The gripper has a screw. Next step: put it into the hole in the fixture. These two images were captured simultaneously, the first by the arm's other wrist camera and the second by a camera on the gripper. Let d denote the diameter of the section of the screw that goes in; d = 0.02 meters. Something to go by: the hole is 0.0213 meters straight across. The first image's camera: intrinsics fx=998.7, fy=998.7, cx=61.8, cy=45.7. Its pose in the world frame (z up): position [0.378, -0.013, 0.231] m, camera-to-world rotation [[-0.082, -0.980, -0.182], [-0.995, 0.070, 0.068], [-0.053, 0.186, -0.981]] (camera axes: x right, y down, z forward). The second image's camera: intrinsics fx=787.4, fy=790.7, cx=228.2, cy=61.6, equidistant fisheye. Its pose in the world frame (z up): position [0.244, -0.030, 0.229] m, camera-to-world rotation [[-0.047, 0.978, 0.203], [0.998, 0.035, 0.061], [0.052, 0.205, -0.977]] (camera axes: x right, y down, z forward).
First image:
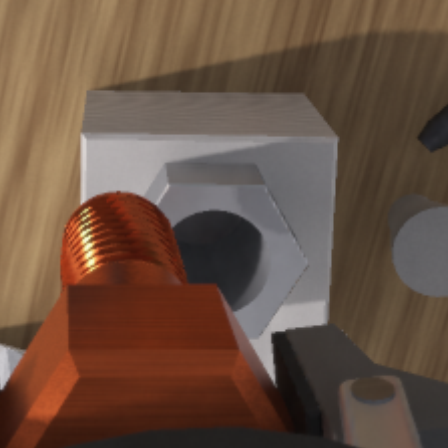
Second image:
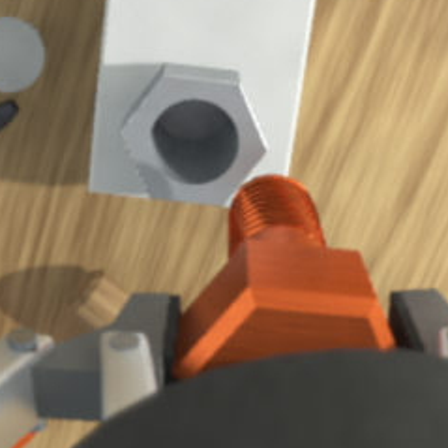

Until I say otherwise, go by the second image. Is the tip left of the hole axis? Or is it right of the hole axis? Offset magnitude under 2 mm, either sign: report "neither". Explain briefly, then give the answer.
Tip at (271, 213), hole at (194, 142)
Gap along the axis ≈ 15.3 mm
Pushed straight in, it lands at (265, 189)
Its miss has a component of 62.7 px right
Scale that way ≈ 4.19 px/mm
Offset = 62.7 / 4.19 = 15.0 mm
So: Right

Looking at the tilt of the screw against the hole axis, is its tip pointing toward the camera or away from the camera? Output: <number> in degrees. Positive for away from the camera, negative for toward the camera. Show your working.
Tip at (271, 213)
50 mm back along its center line: (287, 326)
If it were straight, that would be at (302, 329)
The difference has a component of 5.3 px toward the camera
At about 5.06 px/mm, that's 5.3 / 5.06 = 1.0 mm
Its tail end leans asin(1.0 / 50) = 1° that way, so its tip points away from the camera
So: 1

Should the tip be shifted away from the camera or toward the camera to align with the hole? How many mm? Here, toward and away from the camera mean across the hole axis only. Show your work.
The second image: tip at (271, 213), hole at (194, 142)
The first image: tip at (117, 242), hole at (214, 263)
Let g be the gap along the axis, d the offset away from the second image's camera, and s the offset to the right in the second image
s ≈ 15.0 mm
In the second image it looks 16.5 mm out along the axis: 0.3 g + 0.94 d - 0.13 s = 16.5
In the first image it looks -6.8 mm out along the axis: 0.4 g - 0.92 d + 0.03 s = -6.8
Solving: g = 15.6 mm, d = 14.7 mm
So: Toward, 14.7 mm
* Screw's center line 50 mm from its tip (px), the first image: (139, 397)
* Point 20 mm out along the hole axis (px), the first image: (225, 310)
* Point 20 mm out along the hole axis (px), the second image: (195, 171)
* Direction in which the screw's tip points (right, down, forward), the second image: [0.00, -0.19, 0.98]
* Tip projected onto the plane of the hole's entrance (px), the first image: (117, 212)
